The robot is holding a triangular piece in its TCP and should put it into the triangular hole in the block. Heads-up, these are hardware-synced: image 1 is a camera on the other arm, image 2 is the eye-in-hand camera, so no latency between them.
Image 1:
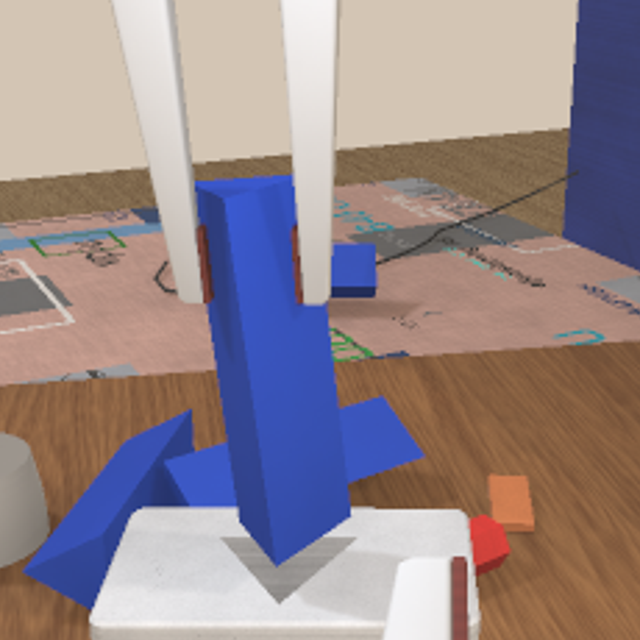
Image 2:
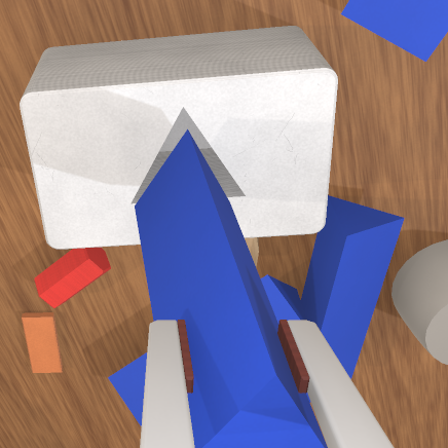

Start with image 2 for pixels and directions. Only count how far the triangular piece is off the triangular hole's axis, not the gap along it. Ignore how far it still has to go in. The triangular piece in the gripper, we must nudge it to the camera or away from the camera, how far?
Away from the camera, 0.8 mm.
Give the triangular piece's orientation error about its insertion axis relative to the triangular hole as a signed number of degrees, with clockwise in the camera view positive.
6°
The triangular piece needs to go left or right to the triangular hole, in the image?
Right
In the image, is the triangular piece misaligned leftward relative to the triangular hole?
Yes
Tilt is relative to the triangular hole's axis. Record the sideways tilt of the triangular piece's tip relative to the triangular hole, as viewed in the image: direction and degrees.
Left, 6°
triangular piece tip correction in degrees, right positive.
6
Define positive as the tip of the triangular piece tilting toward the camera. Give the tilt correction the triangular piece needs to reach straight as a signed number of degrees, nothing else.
-4
